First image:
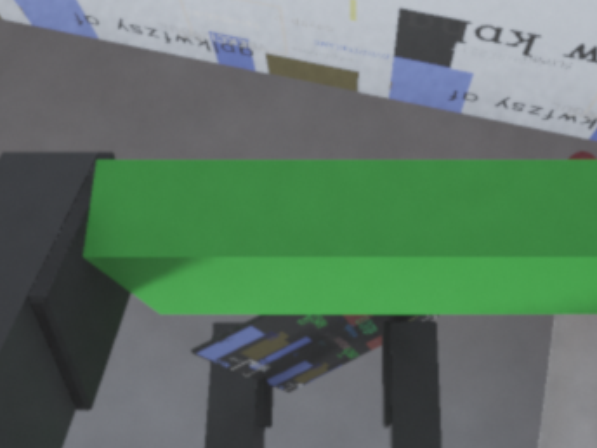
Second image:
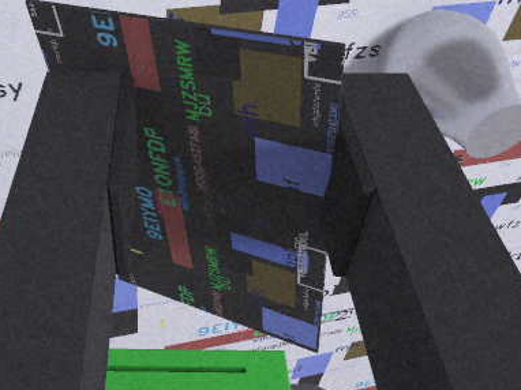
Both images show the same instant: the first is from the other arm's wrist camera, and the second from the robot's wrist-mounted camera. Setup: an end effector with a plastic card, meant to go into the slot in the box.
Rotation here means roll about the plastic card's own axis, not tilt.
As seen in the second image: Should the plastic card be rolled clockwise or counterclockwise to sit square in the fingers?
counterclockwise
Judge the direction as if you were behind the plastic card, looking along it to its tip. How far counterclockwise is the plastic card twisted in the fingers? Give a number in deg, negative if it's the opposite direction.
-25
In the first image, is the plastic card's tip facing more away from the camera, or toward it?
toward
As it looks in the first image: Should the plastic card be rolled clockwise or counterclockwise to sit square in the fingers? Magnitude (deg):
clockwise, 25 degrees
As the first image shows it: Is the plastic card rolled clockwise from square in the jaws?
no
